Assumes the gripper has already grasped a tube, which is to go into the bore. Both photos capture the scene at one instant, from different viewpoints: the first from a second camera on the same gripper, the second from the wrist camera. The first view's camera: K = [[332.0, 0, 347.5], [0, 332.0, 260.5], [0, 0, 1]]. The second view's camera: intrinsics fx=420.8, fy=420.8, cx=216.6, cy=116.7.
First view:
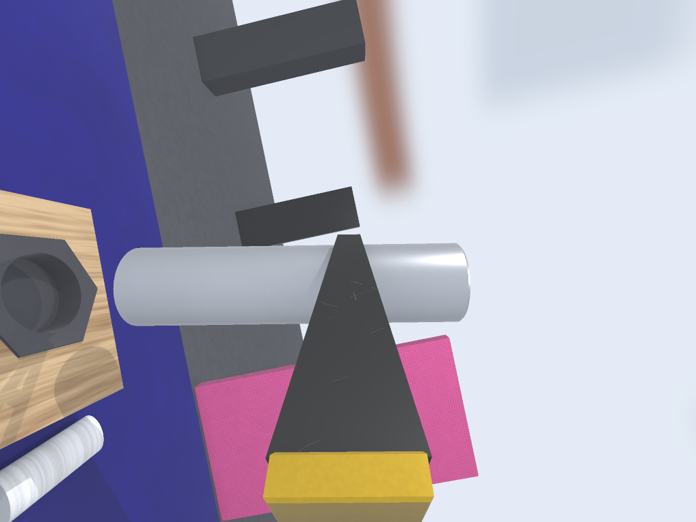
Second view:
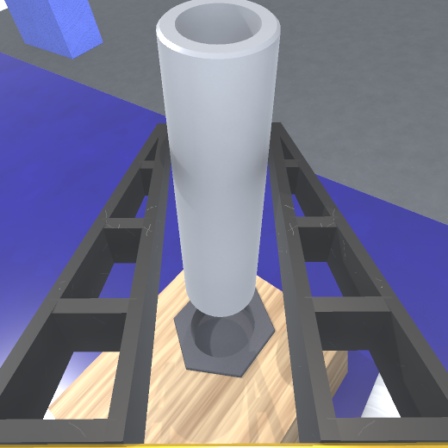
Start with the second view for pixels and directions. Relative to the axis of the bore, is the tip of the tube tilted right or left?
Left
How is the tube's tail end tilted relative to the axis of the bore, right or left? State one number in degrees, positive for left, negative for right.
-8
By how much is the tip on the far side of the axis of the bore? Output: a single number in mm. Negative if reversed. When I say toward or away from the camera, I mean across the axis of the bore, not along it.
-3.7
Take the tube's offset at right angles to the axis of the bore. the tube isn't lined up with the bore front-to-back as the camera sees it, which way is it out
forward, toward the camera
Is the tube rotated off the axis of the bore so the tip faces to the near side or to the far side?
Far side
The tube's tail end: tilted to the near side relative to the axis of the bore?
Yes
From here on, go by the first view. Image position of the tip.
[141, 286]
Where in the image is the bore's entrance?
[45, 292]
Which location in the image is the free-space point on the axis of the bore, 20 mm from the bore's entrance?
[90, 282]
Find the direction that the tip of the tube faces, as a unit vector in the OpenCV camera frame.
[-1.00, 0.01, 0.01]
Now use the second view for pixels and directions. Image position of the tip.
[220, 281]
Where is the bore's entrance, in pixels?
[222, 323]
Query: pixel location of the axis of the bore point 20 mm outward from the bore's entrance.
[215, 302]
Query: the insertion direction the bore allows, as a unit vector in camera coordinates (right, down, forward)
[0.18, 0.81, 0.56]
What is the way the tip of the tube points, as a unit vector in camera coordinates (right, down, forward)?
[0.01, 0.76, 0.65]
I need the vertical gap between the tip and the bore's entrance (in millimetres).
39.5
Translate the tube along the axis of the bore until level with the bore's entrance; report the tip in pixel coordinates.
[233, 326]
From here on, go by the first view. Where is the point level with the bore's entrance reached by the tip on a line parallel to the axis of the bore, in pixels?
[53, 305]
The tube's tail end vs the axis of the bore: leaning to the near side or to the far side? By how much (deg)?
1 degree to the far side
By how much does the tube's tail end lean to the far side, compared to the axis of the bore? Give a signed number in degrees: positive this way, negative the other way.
1
